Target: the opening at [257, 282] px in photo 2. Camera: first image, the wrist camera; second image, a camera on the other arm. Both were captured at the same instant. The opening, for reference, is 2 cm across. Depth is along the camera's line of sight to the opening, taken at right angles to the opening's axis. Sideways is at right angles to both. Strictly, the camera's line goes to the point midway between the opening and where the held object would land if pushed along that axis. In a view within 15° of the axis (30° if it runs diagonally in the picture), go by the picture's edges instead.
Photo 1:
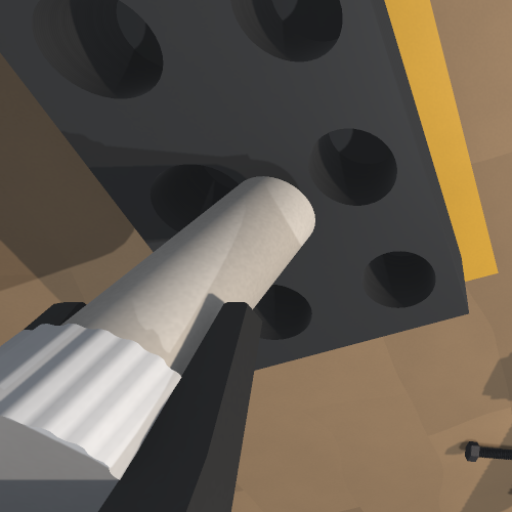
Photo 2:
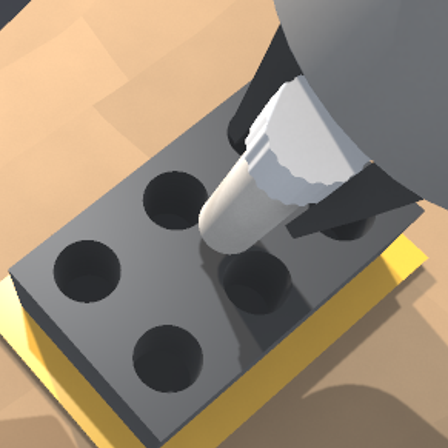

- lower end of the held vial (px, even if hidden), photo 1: (276, 210)
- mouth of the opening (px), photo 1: (202, 204)
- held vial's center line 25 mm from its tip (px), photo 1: (208, 279)
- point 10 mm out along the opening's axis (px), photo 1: (182, 226)
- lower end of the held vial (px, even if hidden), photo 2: (228, 224)
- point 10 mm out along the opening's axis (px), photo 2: (266, 268)
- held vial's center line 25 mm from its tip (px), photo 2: (258, 193)
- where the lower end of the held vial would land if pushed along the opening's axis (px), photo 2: (223, 234)
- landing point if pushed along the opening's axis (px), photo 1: (283, 197)

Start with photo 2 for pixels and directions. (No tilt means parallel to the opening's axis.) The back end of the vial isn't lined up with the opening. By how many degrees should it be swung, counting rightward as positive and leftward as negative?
-10°

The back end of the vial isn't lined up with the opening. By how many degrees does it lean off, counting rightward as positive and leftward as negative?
+10°

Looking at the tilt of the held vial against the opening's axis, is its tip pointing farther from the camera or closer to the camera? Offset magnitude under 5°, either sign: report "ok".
farther

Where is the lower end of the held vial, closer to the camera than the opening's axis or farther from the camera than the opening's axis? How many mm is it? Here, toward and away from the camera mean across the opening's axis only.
9.2 mm farther

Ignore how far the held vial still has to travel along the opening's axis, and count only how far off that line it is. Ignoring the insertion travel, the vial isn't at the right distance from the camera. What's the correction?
Bring it closer to the camera.
